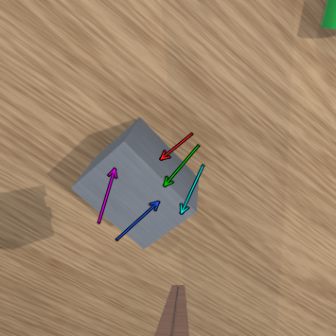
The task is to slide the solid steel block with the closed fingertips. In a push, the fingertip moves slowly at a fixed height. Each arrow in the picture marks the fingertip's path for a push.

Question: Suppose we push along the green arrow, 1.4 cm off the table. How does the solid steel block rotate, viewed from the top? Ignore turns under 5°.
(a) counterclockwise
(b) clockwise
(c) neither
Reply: b
